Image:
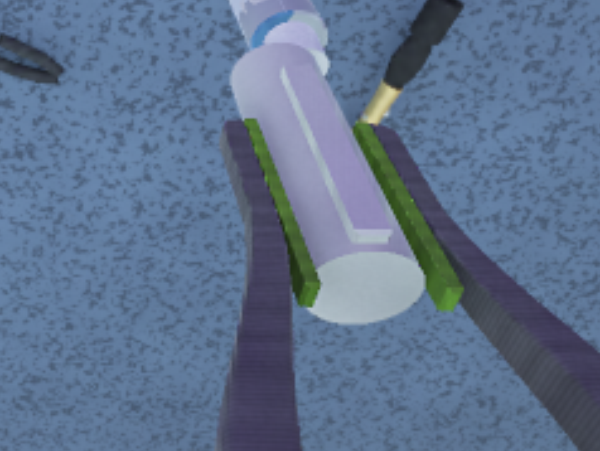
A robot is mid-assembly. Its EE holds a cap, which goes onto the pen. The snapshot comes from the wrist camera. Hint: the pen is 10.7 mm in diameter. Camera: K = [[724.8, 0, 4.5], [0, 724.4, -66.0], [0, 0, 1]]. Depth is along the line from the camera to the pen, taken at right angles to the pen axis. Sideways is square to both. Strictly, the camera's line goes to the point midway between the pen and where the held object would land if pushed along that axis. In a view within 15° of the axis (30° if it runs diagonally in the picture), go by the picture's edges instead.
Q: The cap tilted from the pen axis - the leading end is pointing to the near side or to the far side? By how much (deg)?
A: Near side, 1°
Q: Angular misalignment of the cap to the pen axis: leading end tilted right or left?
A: Right
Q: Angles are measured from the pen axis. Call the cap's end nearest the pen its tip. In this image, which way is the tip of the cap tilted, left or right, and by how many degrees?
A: Right, 2 degrees
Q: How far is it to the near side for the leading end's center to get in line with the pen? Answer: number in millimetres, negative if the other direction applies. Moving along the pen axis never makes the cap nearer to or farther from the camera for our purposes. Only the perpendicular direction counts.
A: -6.5
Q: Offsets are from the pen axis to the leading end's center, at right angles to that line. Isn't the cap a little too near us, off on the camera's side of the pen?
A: Yes
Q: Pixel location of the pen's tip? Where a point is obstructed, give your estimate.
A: (312, 86)
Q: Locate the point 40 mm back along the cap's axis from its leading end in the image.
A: (355, 271)
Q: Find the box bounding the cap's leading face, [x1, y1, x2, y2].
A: [230, 41, 318, 106]
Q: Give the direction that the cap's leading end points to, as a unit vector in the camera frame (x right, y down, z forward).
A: [0.04, -0.50, 0.86]
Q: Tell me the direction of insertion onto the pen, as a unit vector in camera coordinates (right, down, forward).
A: [0.02, -0.48, 0.87]
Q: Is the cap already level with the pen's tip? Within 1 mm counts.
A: Yes
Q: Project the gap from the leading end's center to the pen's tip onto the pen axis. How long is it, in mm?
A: 0.4 mm
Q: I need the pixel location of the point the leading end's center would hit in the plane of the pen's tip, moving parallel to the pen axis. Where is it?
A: (273, 73)
